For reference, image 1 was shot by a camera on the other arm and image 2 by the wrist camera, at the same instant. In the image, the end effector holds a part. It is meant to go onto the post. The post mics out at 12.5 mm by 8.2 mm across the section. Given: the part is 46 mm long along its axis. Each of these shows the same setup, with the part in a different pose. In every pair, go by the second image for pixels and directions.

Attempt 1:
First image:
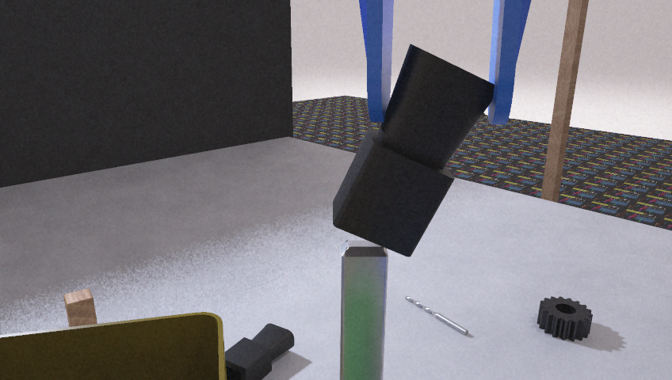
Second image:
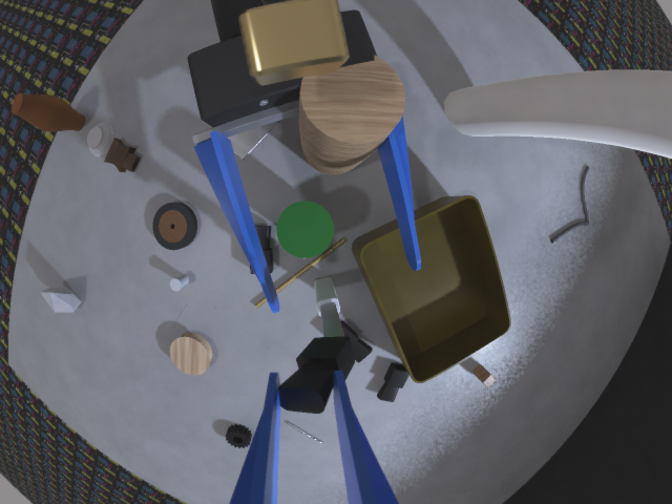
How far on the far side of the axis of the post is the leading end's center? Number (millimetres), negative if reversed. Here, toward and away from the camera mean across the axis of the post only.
-1.2
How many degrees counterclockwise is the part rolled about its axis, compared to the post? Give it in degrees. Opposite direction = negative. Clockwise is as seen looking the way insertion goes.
-1
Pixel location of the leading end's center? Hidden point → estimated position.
(334, 350)
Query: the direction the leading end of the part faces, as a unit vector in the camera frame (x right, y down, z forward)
[0.36, -0.21, 0.91]

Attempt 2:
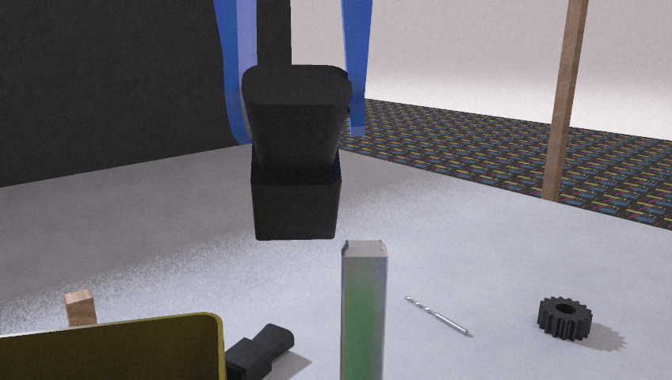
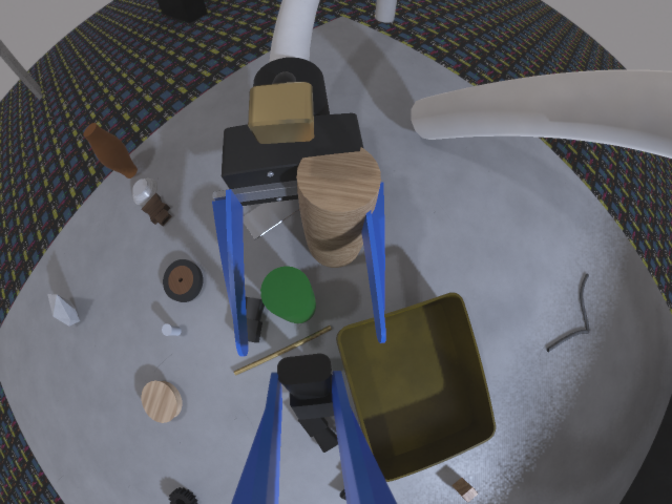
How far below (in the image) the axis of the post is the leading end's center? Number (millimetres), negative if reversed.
7.9
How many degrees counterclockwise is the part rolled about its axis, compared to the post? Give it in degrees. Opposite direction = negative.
4
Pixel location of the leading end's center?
(316, 403)
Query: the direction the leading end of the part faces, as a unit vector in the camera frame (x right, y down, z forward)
[0.10, 0.74, 0.66]

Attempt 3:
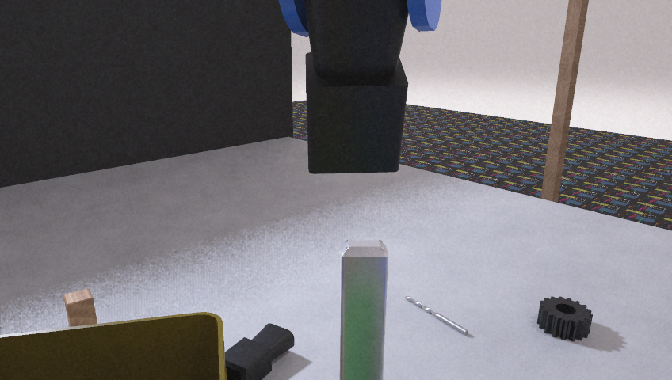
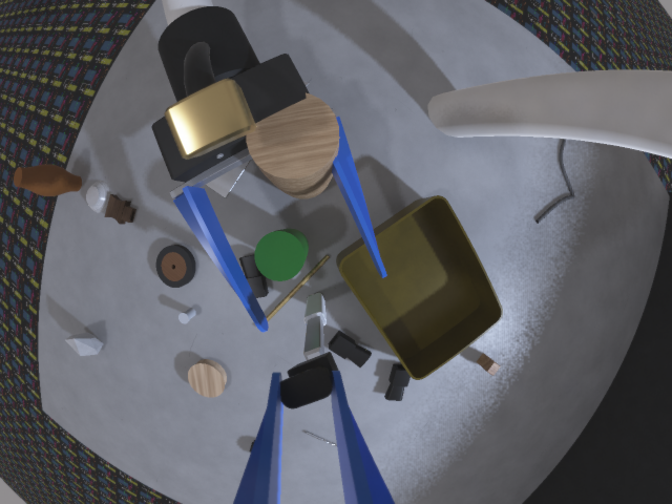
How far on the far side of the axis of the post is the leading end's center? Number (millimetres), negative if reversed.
-2.4
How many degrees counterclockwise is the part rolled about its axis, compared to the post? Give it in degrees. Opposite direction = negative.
2
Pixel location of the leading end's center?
(318, 371)
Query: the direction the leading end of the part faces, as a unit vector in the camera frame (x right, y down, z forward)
[0.12, 0.23, 0.97]

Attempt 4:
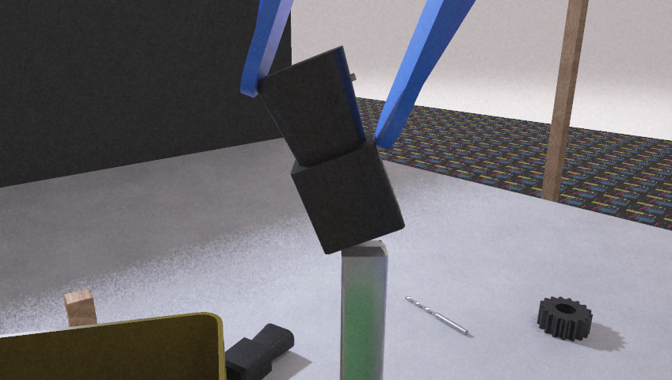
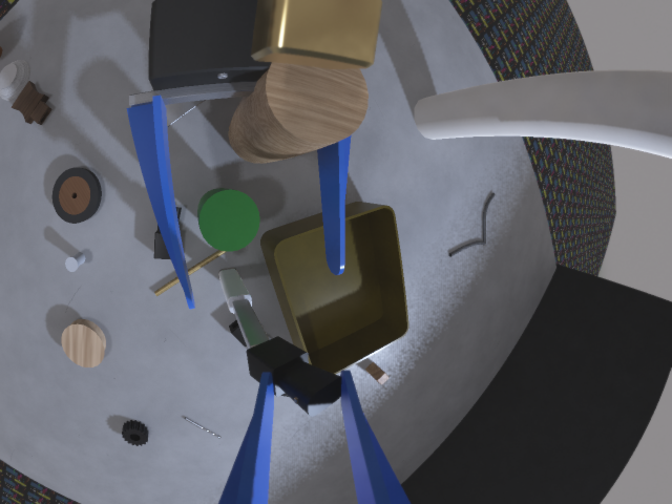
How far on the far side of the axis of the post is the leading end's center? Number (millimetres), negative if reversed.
0.3
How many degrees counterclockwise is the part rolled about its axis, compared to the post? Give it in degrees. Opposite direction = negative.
-2
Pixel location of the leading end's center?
(264, 355)
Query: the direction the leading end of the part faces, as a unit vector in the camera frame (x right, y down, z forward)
[-0.73, -0.17, 0.67]

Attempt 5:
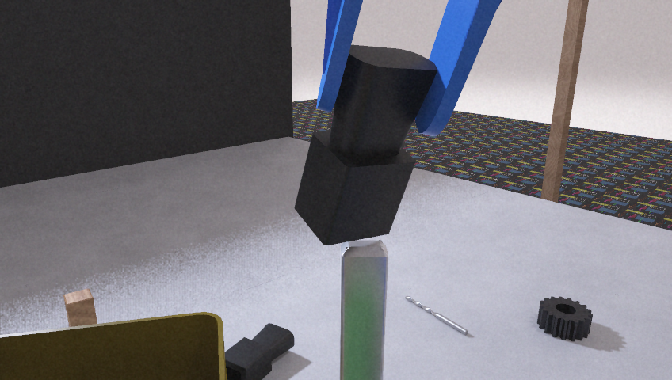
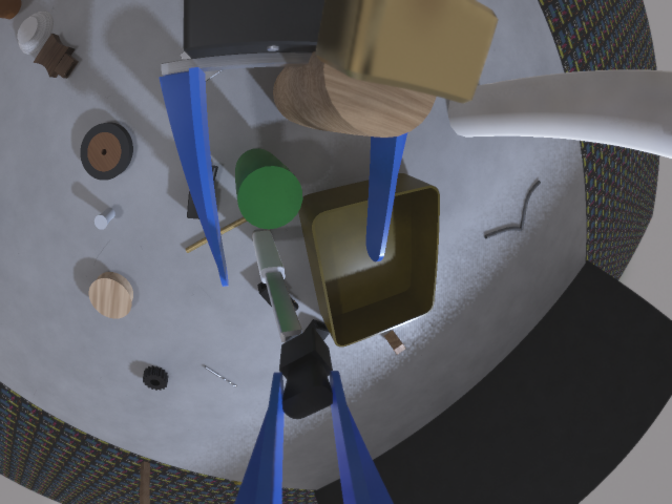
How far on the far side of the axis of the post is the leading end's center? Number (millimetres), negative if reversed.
4.5
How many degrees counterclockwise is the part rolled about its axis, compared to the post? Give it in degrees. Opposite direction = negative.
32
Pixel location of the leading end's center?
(305, 347)
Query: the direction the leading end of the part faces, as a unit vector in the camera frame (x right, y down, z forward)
[-0.07, -0.25, 0.96]
